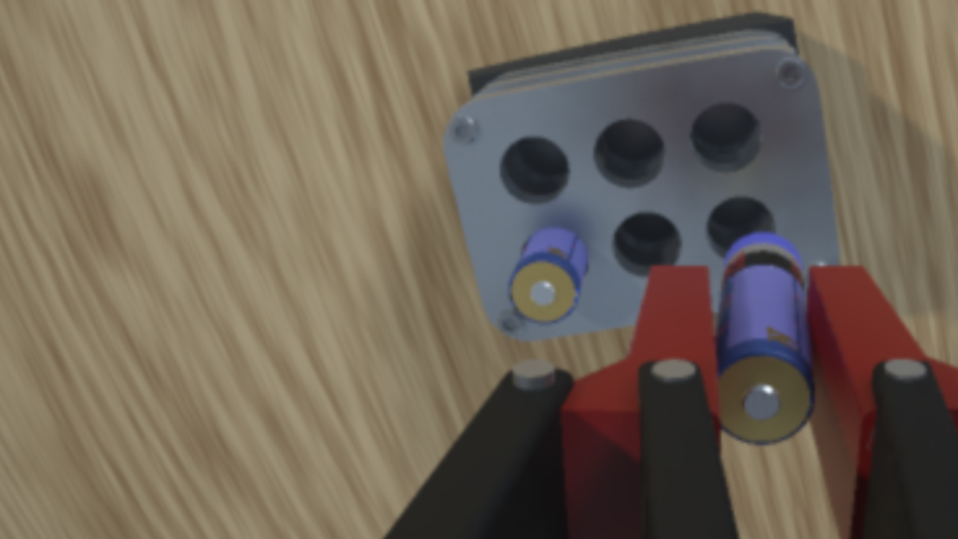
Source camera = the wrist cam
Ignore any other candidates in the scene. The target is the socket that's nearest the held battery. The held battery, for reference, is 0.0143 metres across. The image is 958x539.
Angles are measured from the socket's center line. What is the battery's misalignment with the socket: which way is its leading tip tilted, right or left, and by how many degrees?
Right, 5 degrees

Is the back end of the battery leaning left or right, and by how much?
Left, 5°

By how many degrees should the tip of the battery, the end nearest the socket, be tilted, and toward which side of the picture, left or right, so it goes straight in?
5° to the left

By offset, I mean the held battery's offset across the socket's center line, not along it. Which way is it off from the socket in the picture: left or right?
Right

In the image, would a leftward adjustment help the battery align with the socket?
Yes

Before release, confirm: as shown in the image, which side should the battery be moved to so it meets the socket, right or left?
Left

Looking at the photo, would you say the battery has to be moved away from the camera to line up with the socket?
Yes
